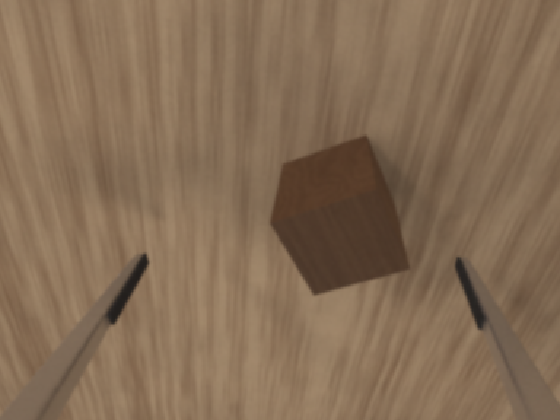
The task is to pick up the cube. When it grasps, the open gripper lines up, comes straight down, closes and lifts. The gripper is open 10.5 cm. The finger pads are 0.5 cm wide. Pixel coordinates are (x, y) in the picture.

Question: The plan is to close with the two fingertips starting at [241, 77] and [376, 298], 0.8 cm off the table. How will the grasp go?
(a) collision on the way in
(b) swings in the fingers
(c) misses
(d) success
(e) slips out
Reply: d
